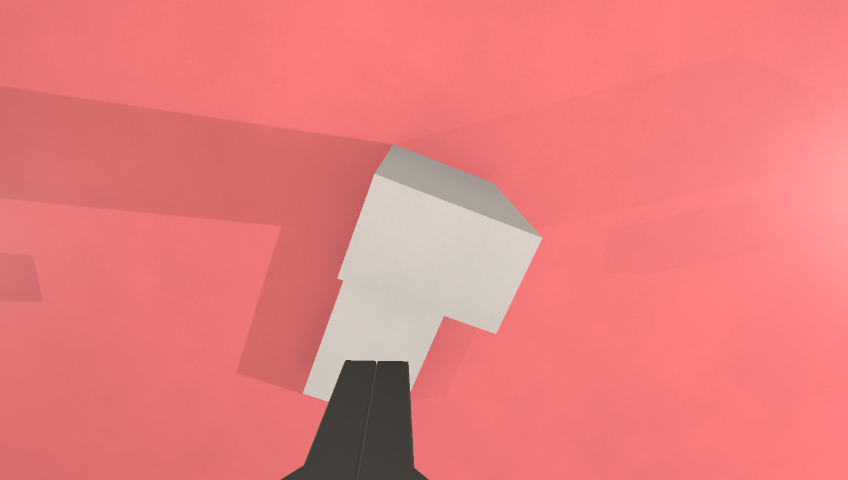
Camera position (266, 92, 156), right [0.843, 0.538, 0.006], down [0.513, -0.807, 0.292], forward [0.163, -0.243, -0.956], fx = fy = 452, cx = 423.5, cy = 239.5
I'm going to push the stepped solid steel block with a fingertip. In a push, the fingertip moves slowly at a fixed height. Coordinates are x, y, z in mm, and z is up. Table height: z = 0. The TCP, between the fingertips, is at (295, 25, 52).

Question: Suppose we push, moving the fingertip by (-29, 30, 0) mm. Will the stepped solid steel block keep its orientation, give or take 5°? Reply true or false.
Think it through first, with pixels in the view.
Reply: The push goes from (376, 386) to (336, 239).
In the view, it goes mostly up.
The center of mass is at (413, 261). Projected to the push's height, it's at (411, 300).
The push's line passes left of the center of mass.
Pushing up, left of the center of mass, turns it clockwise.
Answer: false
